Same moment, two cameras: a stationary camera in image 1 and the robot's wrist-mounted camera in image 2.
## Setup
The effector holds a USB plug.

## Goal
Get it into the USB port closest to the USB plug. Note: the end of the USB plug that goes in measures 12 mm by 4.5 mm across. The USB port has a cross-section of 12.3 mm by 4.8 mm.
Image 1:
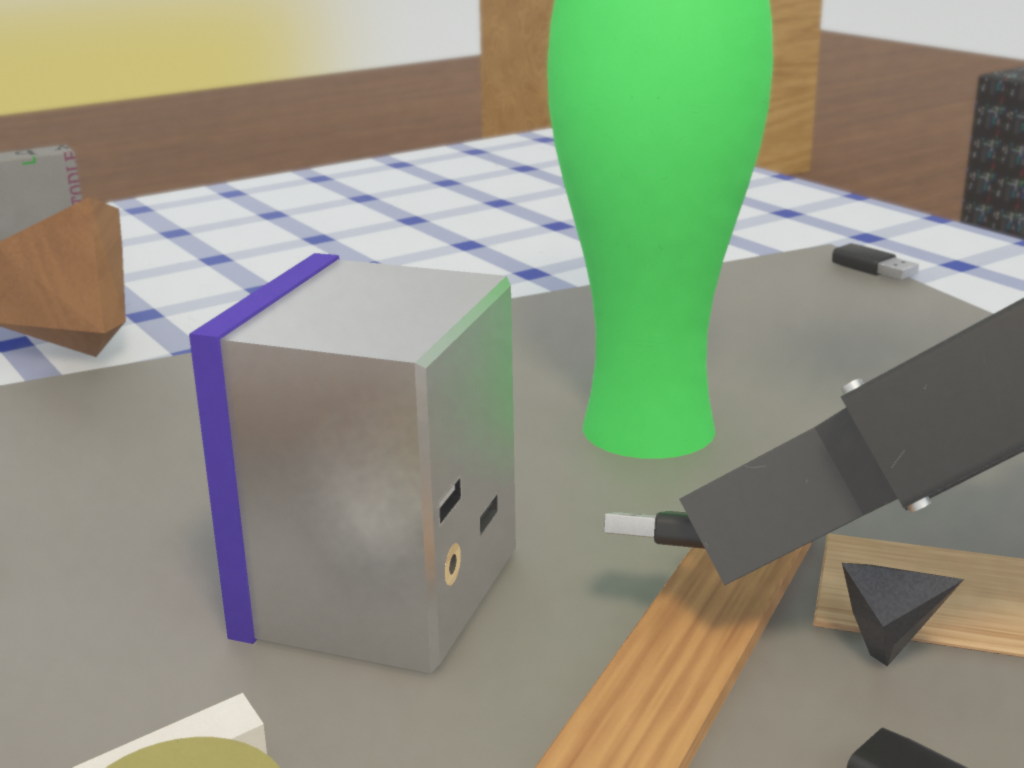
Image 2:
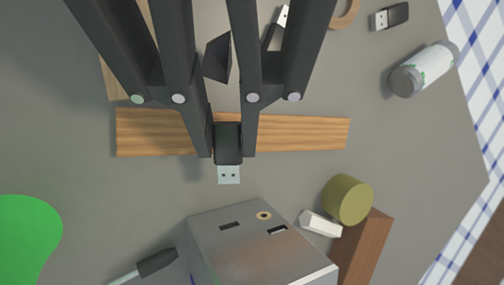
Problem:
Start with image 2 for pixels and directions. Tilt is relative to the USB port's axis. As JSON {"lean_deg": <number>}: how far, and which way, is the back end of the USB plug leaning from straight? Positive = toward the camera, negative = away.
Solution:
{"lean_deg": 3.4}

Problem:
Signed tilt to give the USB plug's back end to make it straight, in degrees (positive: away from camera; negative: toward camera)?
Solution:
+3.4°

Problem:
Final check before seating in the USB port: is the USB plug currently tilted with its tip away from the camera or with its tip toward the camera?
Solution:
It is tilted with its tip 3.4° away from the camera.

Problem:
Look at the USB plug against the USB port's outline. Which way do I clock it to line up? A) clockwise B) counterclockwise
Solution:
B

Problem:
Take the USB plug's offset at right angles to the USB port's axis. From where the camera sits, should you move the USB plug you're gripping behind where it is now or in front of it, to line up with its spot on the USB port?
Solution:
Behind

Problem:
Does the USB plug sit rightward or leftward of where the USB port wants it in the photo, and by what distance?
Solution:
Rightward, 1.0 mm

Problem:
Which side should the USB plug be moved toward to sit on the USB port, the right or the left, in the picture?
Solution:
left

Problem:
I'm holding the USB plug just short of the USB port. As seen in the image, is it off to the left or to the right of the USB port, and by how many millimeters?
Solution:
To the right, 1.0 mm
